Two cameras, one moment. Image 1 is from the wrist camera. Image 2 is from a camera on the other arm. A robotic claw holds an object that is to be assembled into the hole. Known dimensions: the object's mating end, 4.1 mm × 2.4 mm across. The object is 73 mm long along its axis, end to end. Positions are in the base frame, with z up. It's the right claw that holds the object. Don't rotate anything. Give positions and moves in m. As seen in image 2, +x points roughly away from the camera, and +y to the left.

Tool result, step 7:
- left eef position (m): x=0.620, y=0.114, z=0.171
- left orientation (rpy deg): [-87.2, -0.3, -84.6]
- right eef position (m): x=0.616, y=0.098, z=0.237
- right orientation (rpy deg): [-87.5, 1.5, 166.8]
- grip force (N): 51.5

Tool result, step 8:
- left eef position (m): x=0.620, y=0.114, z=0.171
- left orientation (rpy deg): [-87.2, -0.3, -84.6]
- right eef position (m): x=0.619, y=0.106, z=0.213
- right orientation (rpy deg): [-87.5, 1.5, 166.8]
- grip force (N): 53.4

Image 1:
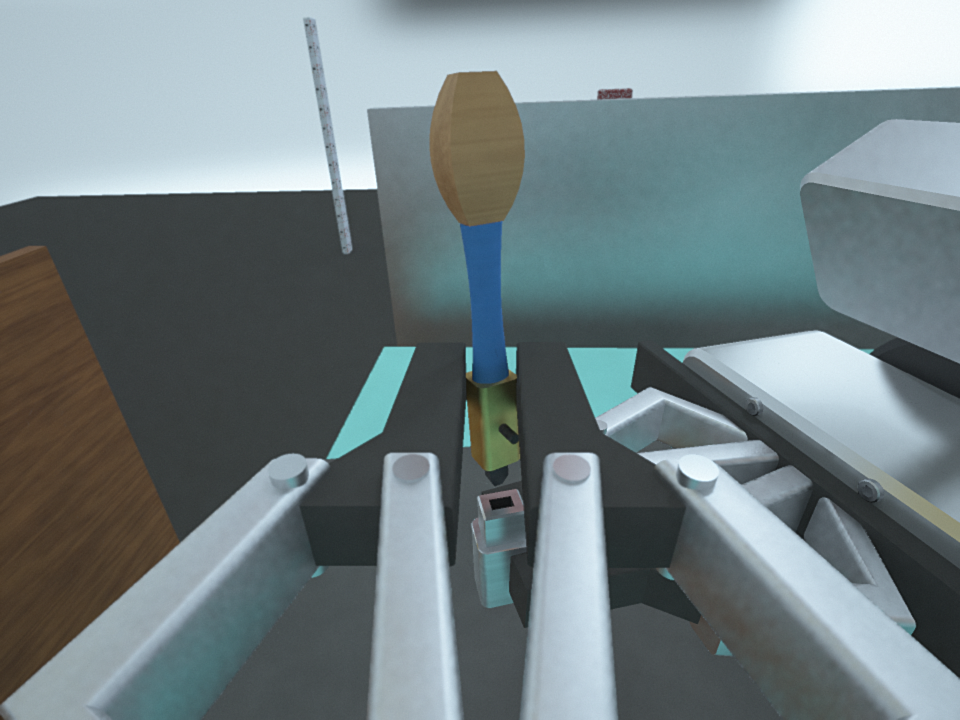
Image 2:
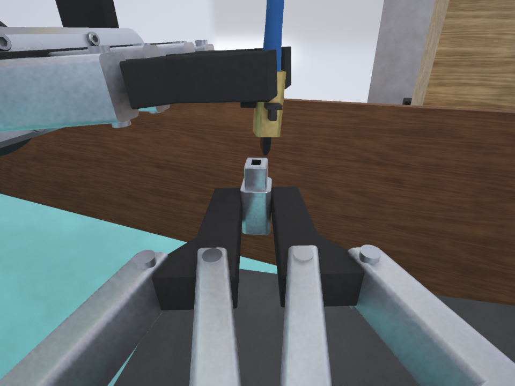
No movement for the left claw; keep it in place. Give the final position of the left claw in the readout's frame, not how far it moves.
x=0.620, y=0.114, z=0.171

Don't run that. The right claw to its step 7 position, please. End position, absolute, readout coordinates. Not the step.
x=0.616, y=0.098, z=0.237
